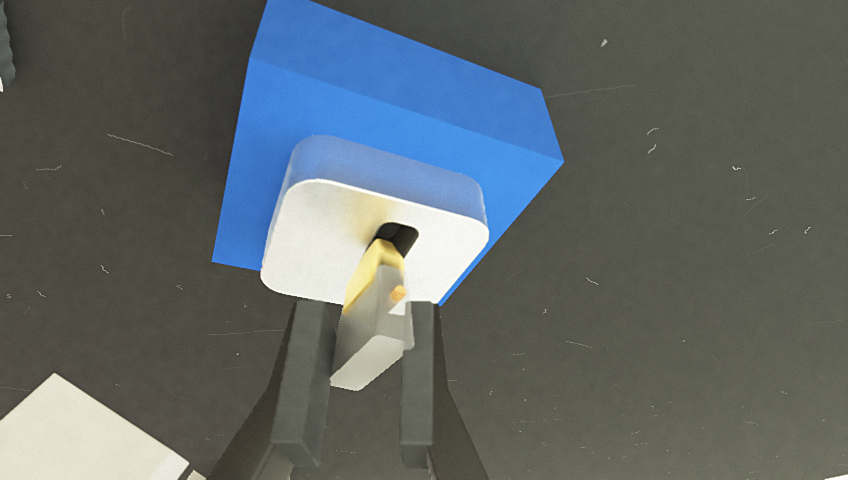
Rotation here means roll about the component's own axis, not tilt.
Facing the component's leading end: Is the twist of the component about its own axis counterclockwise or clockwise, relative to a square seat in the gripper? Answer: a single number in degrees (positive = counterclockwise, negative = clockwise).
30.4
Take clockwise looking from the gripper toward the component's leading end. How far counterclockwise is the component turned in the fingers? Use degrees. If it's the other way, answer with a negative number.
-30.4
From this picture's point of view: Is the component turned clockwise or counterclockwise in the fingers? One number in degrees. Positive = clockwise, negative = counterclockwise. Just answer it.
30.4
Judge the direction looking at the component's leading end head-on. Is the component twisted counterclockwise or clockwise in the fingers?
counterclockwise
